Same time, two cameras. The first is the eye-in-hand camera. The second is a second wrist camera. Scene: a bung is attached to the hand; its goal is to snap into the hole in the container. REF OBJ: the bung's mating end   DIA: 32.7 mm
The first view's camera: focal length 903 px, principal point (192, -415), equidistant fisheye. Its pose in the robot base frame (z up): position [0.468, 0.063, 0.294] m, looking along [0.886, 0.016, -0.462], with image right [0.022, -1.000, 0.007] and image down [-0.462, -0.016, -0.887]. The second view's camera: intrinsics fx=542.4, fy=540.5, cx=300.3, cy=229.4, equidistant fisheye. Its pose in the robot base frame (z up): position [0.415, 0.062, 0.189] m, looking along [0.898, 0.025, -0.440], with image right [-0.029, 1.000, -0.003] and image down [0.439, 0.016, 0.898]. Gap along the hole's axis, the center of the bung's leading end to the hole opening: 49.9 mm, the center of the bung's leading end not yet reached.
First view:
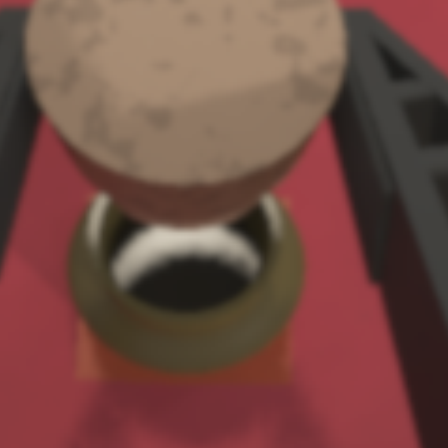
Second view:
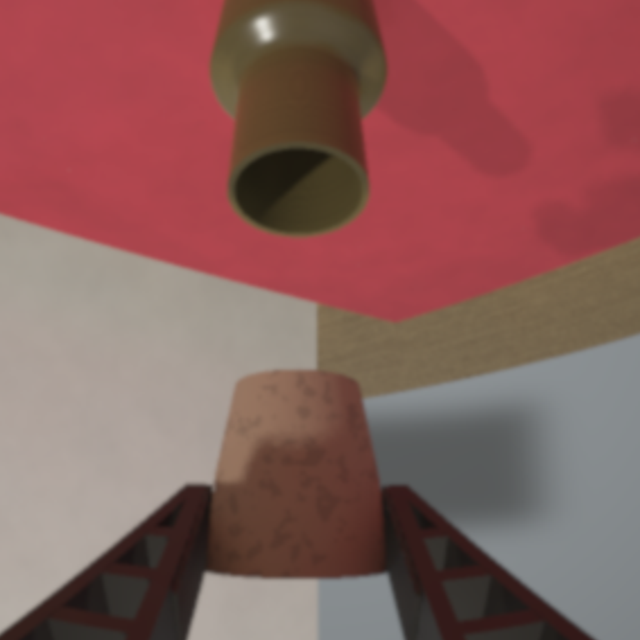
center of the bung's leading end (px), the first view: (184, 148)
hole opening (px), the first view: (185, 234)
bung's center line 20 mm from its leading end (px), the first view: (185, 100)
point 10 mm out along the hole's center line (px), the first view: (184, 226)
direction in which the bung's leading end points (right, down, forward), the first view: [-0.01, 0.82, 0.58]
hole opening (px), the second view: (298, 194)
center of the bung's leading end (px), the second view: (297, 388)
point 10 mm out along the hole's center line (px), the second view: (298, 225)
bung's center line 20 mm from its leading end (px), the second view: (296, 481)
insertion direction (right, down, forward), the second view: [0.00, -0.79, 0.61]
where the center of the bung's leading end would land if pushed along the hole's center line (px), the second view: (297, 207)
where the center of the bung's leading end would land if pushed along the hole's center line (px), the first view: (186, 209)
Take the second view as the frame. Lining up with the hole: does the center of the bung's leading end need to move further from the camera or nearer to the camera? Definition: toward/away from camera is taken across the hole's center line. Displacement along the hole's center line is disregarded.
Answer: nearer
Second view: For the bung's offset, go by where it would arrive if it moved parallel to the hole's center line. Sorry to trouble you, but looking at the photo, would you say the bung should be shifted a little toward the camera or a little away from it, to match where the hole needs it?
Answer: toward
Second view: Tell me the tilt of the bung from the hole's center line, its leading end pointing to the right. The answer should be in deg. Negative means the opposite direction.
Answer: 0.3
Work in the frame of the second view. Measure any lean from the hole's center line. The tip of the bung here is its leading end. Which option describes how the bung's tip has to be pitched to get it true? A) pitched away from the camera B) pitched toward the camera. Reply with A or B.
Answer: A
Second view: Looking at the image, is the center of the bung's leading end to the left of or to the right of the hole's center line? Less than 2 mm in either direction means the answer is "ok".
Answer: ok
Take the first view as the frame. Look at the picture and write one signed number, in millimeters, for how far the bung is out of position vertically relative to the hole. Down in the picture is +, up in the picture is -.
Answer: -5.3 mm
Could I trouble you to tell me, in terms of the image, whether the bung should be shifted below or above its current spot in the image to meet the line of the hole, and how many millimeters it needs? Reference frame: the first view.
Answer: Below, 5.3 mm
